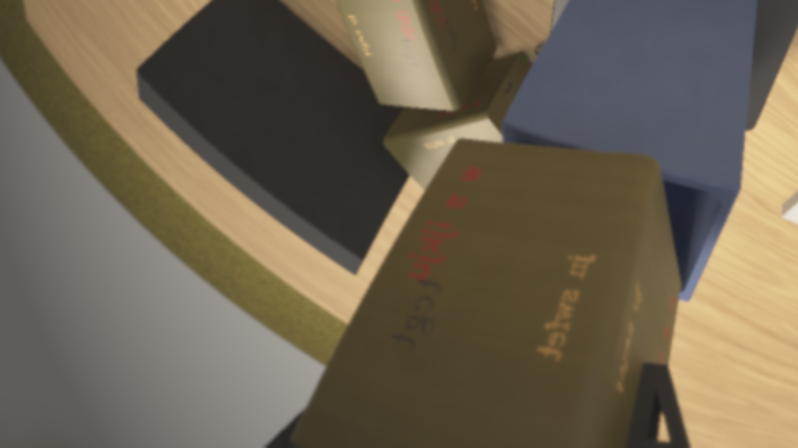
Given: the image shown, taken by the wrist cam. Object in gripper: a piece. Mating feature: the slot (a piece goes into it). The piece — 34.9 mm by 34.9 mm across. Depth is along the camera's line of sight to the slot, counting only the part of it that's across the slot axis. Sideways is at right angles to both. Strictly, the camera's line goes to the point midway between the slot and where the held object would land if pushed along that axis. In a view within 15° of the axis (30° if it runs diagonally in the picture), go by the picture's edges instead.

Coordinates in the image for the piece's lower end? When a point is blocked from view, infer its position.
(571,223)
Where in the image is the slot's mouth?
(605,228)
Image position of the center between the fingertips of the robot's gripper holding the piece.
(527,353)
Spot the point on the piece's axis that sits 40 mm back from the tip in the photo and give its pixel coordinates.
(500,436)
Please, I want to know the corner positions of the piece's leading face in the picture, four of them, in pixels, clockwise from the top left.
(451,136), (658,154), (682,292), (508,271)
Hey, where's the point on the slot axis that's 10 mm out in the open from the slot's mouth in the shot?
(593,272)
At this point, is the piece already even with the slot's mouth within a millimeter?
No
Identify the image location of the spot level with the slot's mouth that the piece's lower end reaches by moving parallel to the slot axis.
(580,194)
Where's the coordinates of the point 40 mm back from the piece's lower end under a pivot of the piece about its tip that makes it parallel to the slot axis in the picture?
(508,443)
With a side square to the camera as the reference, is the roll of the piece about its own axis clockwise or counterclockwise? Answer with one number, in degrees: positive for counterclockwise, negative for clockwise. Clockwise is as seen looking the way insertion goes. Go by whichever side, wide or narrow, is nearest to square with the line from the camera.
25
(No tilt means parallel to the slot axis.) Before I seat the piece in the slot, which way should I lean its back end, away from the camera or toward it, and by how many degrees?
Away from the camera, by 4 degrees.
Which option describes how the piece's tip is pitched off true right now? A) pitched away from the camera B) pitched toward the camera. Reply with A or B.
A
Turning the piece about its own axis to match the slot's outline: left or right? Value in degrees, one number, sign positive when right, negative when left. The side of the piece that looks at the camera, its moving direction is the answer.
18
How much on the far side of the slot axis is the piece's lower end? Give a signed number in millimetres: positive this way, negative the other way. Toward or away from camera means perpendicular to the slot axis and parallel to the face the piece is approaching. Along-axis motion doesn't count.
-8
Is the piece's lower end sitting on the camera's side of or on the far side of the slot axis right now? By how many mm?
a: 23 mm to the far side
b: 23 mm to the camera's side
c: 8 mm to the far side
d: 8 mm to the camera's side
d
